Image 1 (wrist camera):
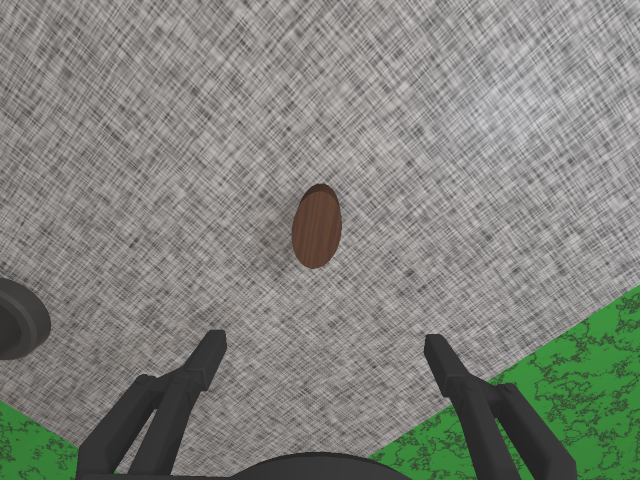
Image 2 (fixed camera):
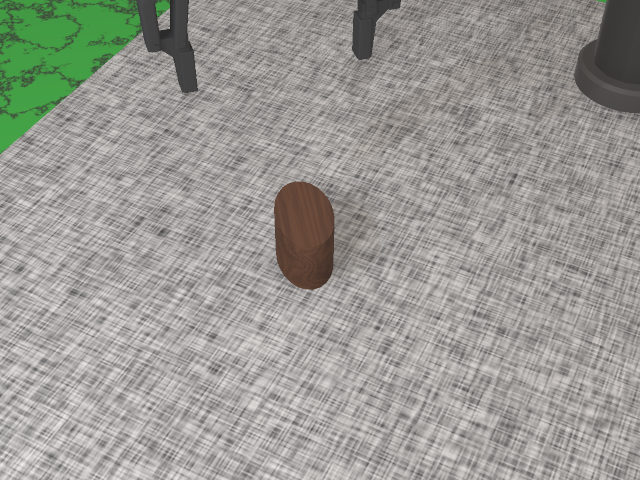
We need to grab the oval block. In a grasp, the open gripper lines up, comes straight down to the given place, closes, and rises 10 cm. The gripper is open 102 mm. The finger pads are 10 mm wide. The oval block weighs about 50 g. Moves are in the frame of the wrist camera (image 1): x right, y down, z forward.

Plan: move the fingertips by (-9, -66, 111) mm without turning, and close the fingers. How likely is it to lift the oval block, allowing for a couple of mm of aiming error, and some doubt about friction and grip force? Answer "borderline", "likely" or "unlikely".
likely

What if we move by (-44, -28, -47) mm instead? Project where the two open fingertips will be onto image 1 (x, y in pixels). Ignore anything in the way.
(65, 304) and (346, 309)

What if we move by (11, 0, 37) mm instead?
(261, 320) and (421, 323)

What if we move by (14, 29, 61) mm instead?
(272, 351) and (414, 354)

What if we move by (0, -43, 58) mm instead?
(251, 252) and (396, 254)

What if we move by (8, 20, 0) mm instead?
(241, 378) and (439, 383)

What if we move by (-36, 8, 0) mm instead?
(156, 354) and (353, 358)

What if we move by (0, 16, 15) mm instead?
(234, 358) and (414, 362)

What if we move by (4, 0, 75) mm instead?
(261, 307) and (395, 309)
